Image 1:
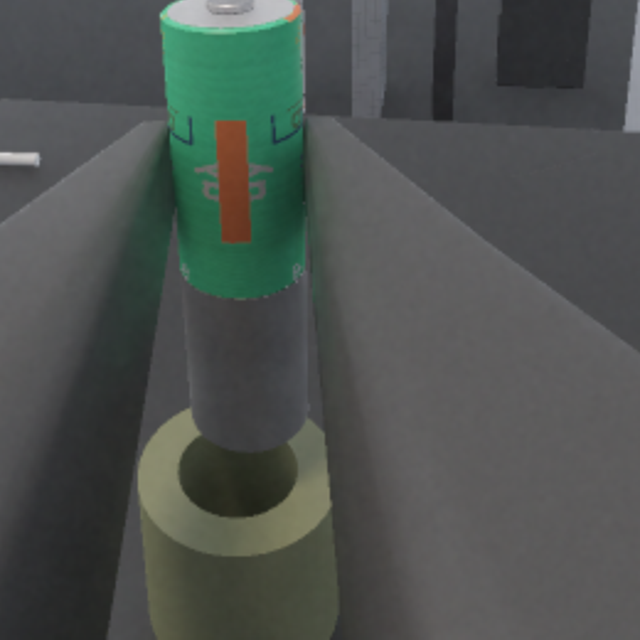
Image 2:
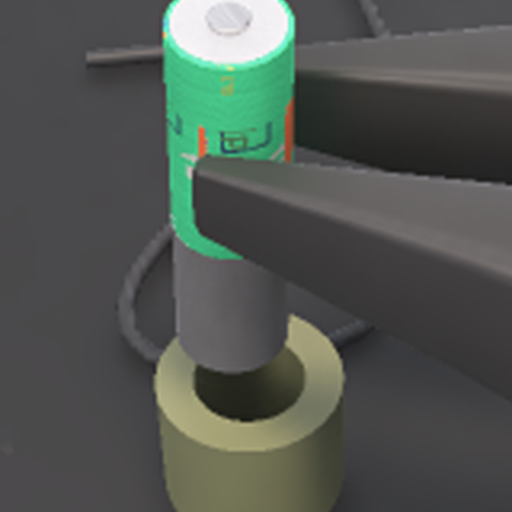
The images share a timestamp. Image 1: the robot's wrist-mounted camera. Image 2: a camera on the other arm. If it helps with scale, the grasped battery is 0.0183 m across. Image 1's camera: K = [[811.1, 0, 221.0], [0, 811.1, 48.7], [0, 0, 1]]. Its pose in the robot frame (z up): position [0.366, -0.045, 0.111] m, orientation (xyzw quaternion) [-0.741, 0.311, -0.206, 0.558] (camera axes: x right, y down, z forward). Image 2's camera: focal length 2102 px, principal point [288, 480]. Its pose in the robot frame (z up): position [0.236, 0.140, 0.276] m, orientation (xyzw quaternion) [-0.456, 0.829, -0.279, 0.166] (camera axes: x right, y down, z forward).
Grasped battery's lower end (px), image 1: [249, 407]
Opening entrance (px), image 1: [237, 467]
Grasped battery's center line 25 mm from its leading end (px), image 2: [231, 224]
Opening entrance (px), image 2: [249, 378]
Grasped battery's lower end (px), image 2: [232, 331]
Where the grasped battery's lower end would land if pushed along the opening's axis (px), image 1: [251, 452]
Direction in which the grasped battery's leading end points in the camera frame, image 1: [0.05, 0.94, 0.33]
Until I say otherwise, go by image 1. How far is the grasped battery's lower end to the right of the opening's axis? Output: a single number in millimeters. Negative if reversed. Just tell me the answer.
2.2
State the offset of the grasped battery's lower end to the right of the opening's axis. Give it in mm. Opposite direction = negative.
2.2
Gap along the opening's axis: 8.6 mm
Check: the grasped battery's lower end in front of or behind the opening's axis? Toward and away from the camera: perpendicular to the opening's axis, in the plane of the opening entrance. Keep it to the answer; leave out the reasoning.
Behind
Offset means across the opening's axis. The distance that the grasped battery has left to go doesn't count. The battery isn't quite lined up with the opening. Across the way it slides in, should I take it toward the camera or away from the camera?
toward
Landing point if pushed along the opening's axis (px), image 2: [234, 365]
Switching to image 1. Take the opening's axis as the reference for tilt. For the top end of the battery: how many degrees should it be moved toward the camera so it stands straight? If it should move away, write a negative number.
-2.1°
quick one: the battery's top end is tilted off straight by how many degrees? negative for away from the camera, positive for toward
+2.1°
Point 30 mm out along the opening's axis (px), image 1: [230, 301]
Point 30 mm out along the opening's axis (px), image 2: [242, 251]
